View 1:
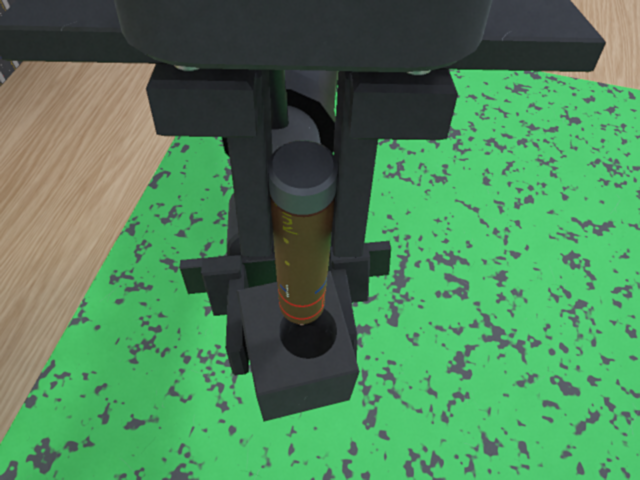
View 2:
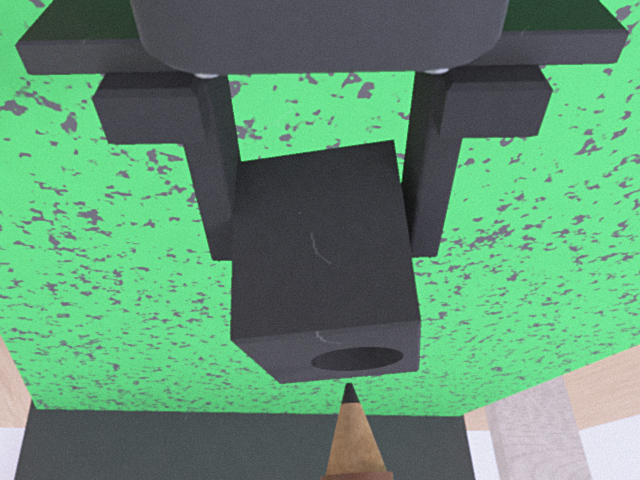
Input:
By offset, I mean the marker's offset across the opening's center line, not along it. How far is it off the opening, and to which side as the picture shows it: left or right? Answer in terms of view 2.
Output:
2.2 mm to the left
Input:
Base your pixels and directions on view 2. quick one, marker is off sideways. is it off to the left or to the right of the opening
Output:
to the left
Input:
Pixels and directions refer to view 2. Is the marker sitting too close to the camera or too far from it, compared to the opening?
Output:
Too close
